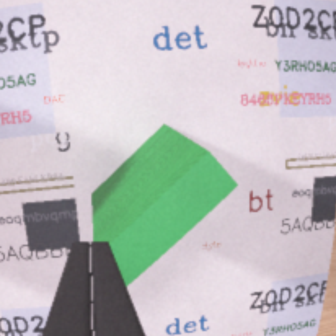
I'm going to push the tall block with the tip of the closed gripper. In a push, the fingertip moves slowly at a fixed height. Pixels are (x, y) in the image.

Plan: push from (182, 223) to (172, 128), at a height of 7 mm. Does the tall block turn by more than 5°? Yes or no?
Yes
